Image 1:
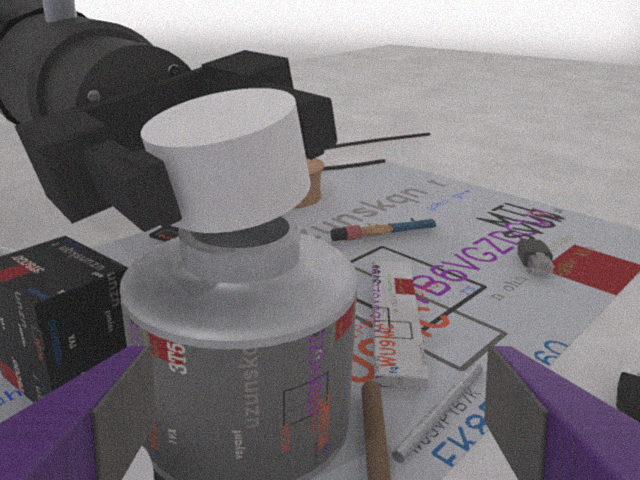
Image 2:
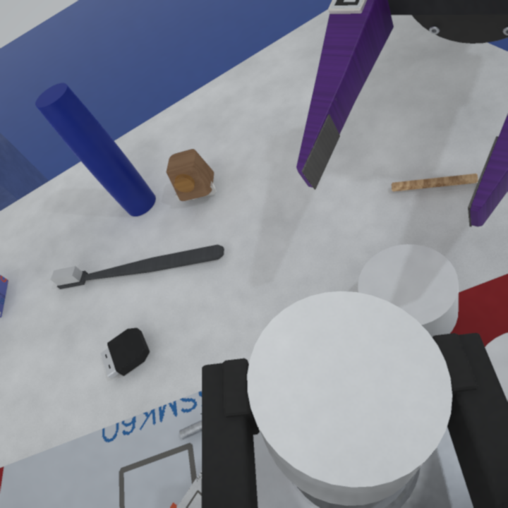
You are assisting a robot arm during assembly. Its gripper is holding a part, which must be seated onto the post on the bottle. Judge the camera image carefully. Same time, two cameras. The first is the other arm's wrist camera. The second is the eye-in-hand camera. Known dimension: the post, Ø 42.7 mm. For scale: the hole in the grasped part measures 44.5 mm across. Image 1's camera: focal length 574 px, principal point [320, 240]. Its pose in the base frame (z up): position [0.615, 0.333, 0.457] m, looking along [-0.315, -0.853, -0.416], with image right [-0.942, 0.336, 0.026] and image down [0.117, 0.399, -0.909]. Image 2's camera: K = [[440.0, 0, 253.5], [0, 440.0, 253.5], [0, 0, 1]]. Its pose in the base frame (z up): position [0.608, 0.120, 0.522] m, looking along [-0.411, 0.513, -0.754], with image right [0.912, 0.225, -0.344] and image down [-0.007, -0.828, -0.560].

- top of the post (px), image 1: [240, 226]
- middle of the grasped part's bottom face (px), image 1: [239, 195]
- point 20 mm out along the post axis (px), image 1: [238, 172]
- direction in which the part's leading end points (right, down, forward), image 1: [0.16, 0.84, 0.52]
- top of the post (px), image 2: [346, 440]
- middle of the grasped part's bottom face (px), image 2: [342, 411]
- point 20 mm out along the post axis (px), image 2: [332, 423]
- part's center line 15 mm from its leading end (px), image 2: [343, 394]
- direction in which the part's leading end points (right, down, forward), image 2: [0.13, 0.59, 0.79]
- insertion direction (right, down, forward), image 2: [0.34, 0.56, 0.75]
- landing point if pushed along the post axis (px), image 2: [350, 424]
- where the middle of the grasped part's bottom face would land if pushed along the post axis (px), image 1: [240, 232]
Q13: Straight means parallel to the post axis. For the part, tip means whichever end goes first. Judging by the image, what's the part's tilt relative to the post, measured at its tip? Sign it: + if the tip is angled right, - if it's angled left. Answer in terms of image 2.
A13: -12.7°
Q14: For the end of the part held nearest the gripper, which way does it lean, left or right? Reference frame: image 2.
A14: right
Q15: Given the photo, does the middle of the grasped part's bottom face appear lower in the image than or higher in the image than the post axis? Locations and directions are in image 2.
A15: higher
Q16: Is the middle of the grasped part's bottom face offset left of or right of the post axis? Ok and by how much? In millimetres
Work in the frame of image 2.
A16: right, 2.0 mm
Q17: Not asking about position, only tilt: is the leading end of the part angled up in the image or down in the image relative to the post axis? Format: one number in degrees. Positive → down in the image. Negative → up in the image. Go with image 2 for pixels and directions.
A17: 0.1
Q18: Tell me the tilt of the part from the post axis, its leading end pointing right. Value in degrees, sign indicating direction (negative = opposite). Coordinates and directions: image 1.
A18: 11.4
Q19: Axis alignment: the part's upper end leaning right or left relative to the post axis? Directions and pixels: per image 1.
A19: left
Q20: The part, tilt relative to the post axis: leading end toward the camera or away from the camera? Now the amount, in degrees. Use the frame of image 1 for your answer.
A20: away, 5.7 degrees
